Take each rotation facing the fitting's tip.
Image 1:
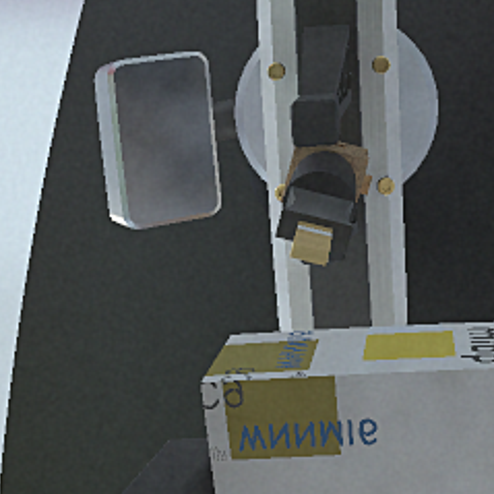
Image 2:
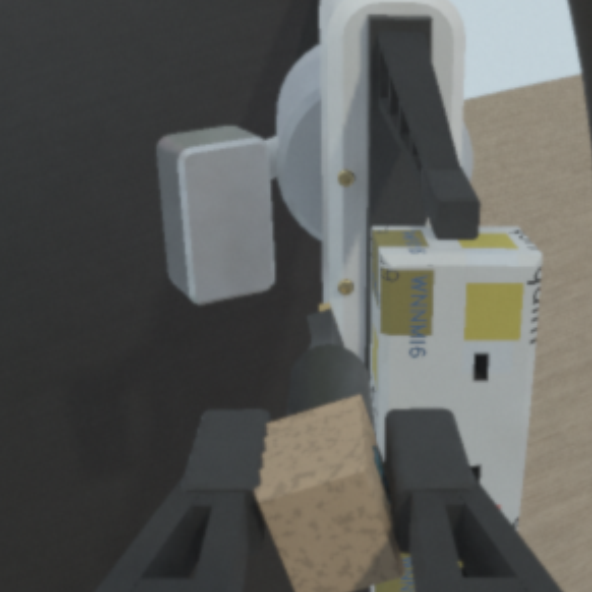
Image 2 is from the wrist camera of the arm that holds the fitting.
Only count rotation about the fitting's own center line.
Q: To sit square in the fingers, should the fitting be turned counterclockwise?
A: Yes
